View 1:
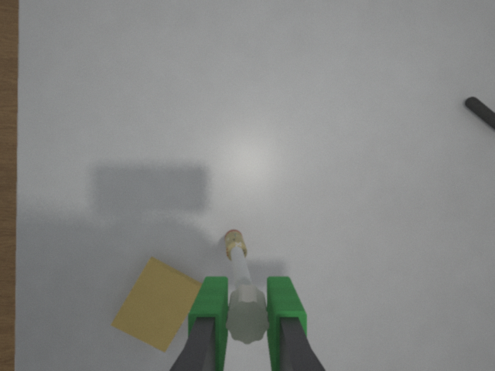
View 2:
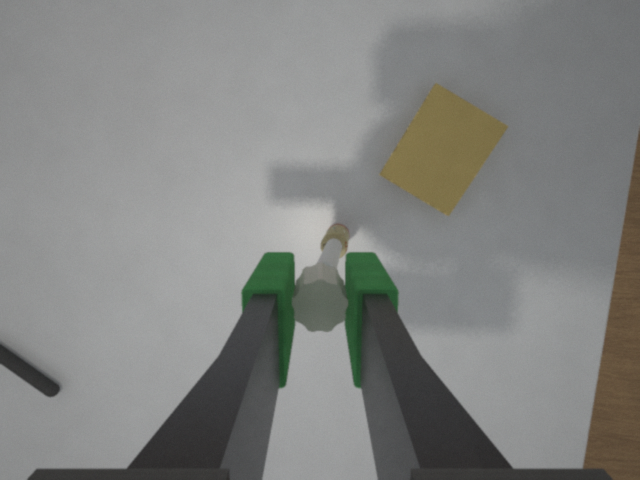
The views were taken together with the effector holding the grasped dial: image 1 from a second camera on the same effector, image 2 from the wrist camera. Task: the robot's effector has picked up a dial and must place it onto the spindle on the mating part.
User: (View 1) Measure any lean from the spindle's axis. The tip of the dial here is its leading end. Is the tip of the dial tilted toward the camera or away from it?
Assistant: away
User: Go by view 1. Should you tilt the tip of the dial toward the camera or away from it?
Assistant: toward
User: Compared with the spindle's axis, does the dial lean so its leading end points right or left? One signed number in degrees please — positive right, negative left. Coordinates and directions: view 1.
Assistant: +5
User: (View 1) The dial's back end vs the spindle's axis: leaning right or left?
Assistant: left
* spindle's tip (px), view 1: [243, 285]
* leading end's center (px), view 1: [247, 302]
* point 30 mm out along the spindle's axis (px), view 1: [250, 316]
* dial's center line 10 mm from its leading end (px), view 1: [247, 312]
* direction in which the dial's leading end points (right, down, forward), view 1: [0.00, 0.00, 1.00]
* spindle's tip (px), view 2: [324, 272]
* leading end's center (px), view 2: [319, 285]
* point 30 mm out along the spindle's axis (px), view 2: [315, 297]
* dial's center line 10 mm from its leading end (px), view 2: [319, 296]
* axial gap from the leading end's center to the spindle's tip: 17.8 mm
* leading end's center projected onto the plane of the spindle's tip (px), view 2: [324, 272]
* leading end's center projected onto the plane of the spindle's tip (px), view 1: [243, 285]
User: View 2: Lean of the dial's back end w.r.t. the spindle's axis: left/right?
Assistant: right
